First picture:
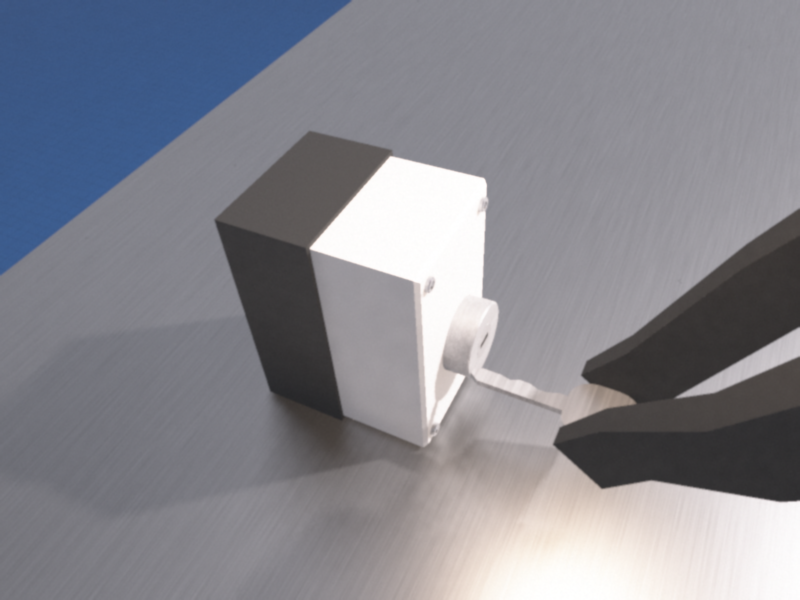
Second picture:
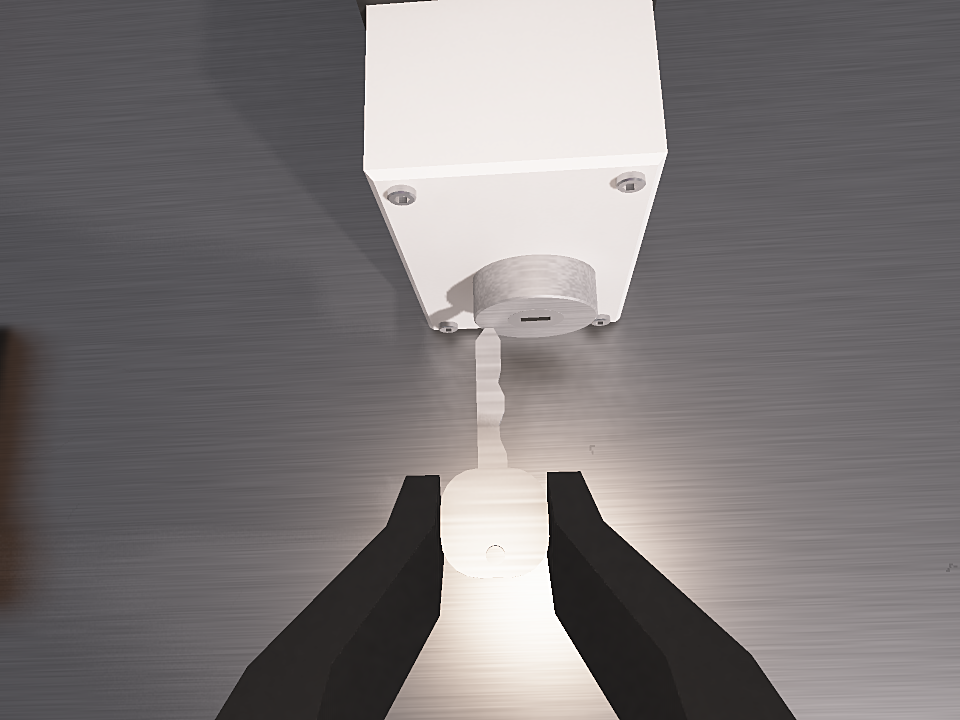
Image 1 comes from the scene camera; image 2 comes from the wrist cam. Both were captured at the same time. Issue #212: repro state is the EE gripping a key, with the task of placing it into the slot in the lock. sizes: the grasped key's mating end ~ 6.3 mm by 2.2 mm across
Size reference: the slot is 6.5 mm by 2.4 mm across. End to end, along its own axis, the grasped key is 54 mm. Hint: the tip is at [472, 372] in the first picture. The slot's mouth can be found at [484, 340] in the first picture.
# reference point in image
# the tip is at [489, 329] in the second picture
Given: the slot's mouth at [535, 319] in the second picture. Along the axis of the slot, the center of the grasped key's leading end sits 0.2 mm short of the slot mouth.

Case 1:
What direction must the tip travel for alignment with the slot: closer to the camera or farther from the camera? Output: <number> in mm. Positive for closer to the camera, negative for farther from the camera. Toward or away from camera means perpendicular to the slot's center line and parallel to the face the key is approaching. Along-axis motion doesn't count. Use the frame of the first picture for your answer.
-2
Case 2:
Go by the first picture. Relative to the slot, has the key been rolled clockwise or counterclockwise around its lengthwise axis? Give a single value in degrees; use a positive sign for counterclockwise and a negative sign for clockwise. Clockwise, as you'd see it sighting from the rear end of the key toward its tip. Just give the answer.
-3
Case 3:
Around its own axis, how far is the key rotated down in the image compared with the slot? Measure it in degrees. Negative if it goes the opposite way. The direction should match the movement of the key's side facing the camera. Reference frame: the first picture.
-3
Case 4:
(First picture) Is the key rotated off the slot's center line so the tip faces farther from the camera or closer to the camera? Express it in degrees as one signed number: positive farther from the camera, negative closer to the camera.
0
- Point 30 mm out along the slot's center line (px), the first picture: [571, 369]
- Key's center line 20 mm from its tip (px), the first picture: [529, 392]
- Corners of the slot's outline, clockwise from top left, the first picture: [487, 331], [487, 336], [480, 349], [480, 344]
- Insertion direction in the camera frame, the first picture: [-0.89, -0.29, 0.35]
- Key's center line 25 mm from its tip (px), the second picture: [492, 438]
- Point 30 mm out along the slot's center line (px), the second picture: [541, 455]
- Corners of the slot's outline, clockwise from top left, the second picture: [520, 317], [550, 316], [550, 320], [520, 321]
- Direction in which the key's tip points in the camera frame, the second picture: [-0.02, -0.96, 0.28]
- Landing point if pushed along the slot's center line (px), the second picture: [489, 328]
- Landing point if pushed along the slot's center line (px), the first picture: [471, 372]
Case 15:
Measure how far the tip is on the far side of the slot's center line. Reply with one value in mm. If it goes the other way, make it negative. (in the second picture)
+5
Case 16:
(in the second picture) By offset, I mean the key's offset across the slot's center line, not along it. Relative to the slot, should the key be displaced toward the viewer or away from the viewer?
Toward the viewer
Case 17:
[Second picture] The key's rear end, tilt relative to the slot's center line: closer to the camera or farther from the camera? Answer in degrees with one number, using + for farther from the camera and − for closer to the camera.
0
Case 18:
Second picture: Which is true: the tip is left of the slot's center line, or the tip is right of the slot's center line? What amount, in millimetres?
10 mm left
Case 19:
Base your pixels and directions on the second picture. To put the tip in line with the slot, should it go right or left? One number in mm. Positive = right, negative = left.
+10
